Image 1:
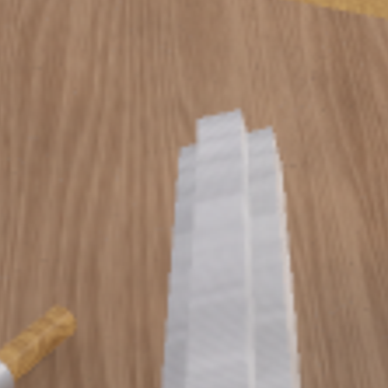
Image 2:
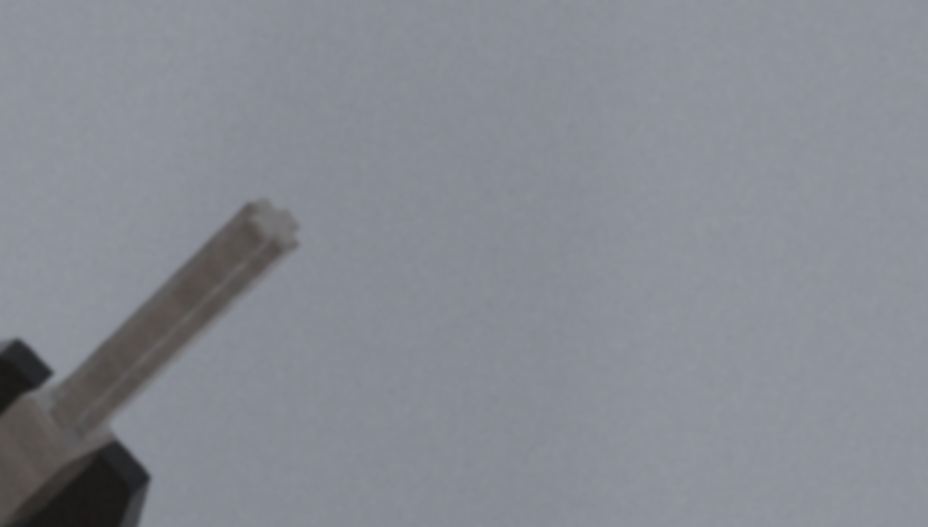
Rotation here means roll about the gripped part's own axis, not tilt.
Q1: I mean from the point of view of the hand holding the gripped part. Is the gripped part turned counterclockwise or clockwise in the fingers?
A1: counterclockwise
